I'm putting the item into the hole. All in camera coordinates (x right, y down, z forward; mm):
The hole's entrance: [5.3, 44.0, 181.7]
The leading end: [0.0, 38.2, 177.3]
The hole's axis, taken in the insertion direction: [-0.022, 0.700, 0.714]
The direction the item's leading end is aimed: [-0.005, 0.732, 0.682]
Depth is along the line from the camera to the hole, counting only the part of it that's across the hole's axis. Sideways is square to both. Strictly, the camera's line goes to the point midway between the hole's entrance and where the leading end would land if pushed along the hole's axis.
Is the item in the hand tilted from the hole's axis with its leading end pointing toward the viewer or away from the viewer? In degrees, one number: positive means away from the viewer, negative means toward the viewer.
-2.5
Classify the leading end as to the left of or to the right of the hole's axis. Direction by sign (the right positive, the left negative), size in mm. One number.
-5.4
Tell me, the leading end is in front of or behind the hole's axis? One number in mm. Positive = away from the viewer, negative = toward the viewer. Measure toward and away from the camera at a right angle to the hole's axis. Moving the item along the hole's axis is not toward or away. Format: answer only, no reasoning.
0.7
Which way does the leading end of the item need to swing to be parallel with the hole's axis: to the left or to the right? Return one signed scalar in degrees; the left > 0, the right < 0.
1.1
